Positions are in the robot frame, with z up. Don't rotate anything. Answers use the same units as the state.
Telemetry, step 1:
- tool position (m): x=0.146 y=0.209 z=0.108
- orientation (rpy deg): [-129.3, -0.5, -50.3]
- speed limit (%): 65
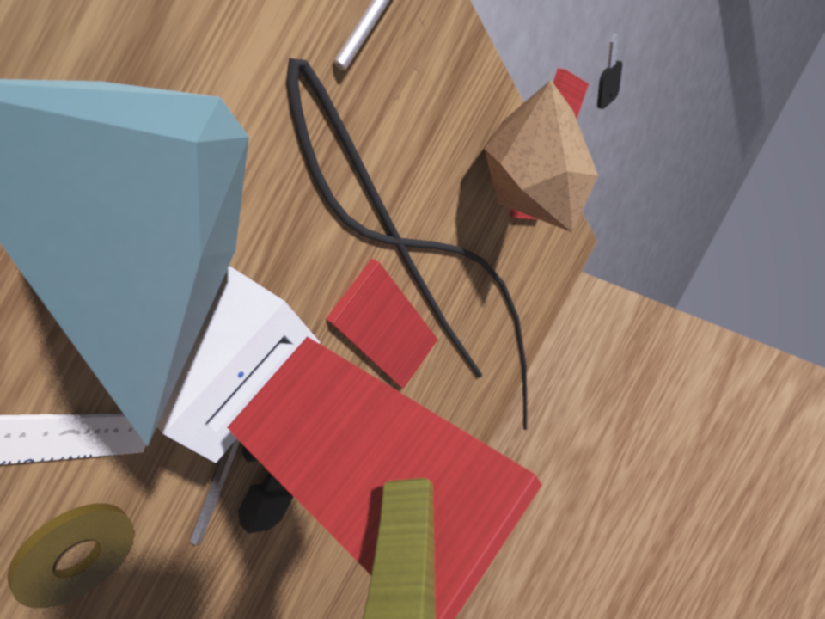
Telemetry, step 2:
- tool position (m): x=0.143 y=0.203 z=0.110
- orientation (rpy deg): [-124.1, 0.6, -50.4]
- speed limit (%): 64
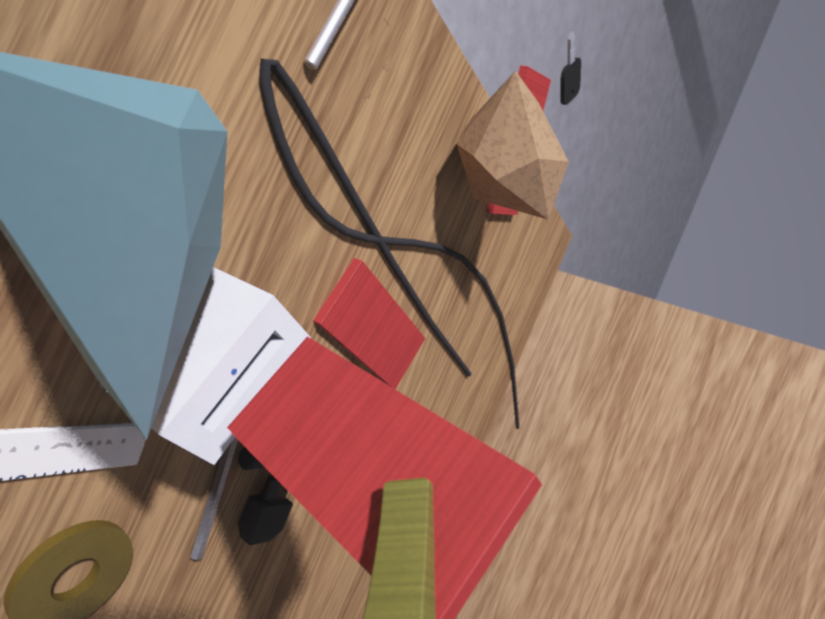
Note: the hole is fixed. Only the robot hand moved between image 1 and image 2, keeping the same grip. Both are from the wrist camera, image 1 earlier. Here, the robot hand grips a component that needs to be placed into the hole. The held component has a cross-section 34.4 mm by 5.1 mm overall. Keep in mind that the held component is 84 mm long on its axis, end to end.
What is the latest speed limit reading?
64%
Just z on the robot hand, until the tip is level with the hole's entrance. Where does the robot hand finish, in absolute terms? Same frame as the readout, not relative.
x=0.143 y=0.203 z=0.097
